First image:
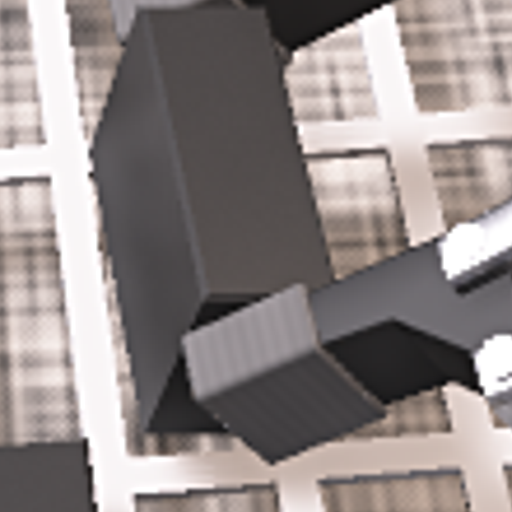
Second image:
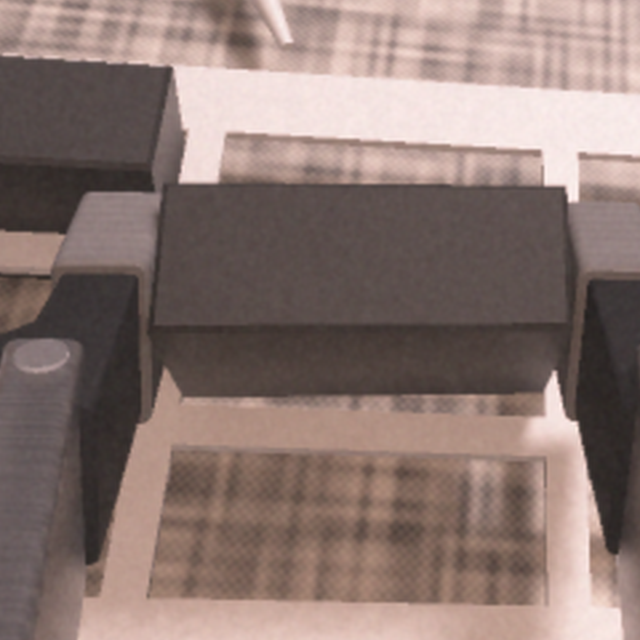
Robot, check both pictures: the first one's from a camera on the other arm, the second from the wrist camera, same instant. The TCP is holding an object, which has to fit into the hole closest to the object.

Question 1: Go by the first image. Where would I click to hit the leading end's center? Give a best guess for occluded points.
(175, 291)

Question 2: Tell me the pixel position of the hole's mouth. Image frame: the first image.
(175, 303)

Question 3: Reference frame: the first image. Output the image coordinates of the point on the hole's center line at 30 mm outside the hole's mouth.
(185, 164)

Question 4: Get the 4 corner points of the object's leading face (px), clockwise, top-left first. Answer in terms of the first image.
(93, 159), (201, 159), (263, 431), (146, 434)

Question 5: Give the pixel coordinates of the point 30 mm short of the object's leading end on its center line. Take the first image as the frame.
(235, 149)

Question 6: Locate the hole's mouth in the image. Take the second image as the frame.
(370, 345)

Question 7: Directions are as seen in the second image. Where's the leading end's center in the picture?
(368, 331)

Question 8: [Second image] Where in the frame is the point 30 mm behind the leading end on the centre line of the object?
(366, 257)

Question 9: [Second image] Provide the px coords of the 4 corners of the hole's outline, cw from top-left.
(201, 275), (544, 291), (545, 417), (179, 404)

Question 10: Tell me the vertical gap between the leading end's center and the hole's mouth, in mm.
3.5 mm

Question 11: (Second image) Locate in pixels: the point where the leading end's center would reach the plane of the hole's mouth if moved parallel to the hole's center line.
(367, 343)

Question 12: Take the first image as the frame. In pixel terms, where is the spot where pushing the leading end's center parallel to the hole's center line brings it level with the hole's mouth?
(174, 306)

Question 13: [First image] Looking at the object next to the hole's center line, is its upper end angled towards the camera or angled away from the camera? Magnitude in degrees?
Away, 2°

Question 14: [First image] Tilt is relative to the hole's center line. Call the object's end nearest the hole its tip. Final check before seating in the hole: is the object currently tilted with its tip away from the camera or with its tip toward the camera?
It is tilted with its tip 2° toward the camera.

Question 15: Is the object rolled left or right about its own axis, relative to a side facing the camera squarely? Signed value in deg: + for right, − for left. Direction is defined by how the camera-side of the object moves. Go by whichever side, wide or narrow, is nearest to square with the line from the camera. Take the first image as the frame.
29

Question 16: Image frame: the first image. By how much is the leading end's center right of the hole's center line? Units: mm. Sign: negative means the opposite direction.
-0.1

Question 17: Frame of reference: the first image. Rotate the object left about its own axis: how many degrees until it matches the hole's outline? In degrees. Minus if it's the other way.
3

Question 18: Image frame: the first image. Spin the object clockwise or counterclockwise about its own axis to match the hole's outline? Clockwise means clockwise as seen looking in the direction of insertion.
Clockwise

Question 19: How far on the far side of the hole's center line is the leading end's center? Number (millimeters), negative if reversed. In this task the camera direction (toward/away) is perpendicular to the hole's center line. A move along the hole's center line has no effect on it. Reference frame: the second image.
0.2

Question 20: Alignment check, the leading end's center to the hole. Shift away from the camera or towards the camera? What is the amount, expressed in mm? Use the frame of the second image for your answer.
Towards, 0.2 mm
